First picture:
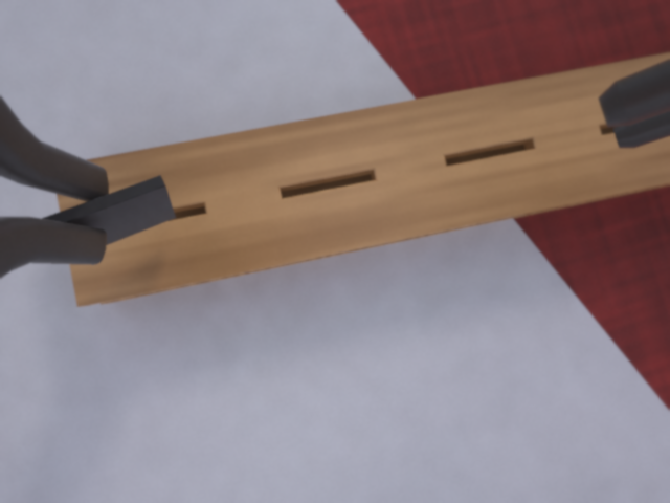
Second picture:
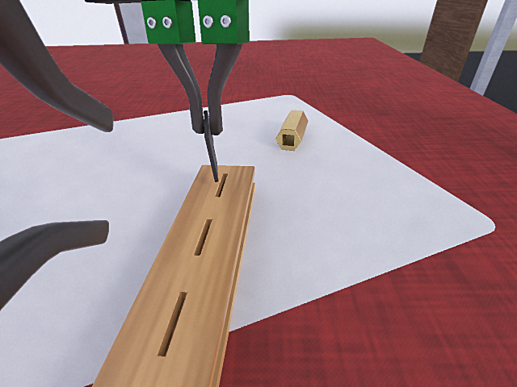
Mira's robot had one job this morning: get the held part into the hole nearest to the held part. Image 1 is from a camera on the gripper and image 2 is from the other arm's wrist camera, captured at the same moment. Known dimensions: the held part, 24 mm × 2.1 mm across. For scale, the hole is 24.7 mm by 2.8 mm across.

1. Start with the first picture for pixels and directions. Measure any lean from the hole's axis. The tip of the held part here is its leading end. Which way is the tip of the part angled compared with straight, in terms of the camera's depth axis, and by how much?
Away from the camera, 11°

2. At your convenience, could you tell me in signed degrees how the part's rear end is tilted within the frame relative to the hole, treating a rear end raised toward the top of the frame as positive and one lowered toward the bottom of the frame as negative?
+6°

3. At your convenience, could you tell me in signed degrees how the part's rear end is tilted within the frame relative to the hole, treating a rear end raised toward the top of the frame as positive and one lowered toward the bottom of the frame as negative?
+6°

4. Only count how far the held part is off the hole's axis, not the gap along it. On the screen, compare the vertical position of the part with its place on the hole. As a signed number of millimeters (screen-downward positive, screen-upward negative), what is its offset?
+6.1 mm

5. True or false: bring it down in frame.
False

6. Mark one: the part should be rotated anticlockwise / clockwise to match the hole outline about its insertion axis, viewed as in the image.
clockwise

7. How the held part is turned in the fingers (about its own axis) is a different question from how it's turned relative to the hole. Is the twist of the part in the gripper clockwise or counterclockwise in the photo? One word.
counterclockwise

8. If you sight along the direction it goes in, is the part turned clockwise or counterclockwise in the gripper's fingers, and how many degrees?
Counterclockwise, 26 degrees

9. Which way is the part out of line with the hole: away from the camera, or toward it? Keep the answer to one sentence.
It is out of line away from the camera.
